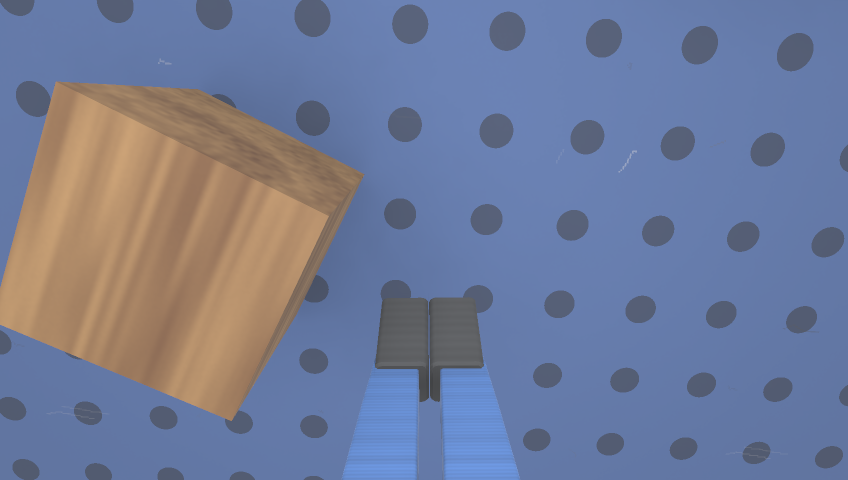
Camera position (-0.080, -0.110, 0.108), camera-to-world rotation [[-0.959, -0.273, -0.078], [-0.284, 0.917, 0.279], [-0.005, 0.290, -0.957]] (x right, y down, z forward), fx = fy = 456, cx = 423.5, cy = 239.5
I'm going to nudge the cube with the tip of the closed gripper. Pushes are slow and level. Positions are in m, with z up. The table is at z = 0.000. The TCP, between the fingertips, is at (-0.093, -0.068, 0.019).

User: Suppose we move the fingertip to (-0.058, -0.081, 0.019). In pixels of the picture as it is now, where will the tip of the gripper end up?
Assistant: (280, 214)

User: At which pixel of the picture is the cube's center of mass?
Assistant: (212, 233)

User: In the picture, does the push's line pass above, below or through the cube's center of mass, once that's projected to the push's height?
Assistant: Above it

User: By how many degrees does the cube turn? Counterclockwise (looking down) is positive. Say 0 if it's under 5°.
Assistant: 21
